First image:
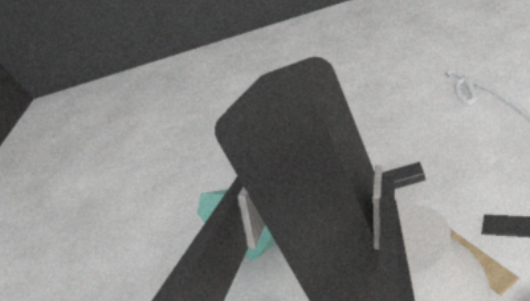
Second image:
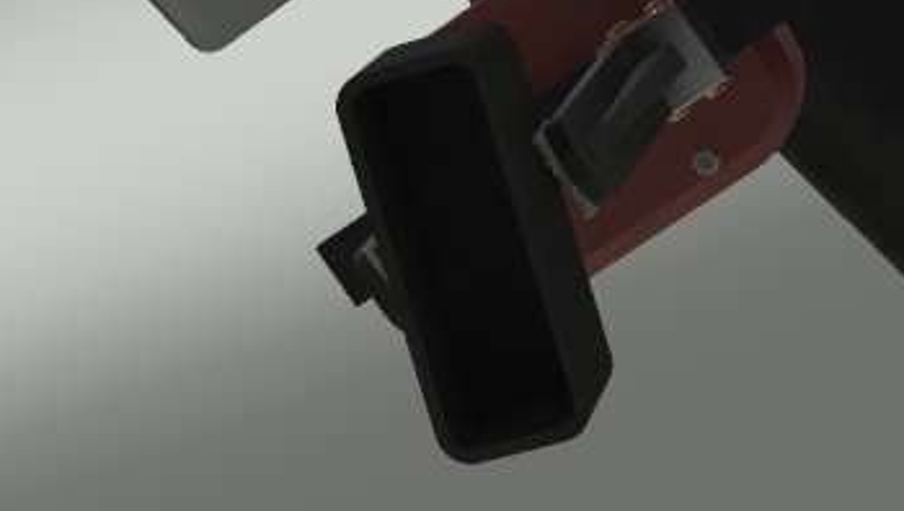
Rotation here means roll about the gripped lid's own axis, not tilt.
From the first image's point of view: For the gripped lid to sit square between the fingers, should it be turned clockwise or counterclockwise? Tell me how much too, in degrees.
clockwise, 18°
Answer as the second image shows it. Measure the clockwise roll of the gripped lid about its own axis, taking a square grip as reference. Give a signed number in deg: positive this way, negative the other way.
18
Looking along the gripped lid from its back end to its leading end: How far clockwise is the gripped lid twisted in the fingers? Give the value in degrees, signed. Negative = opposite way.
-18
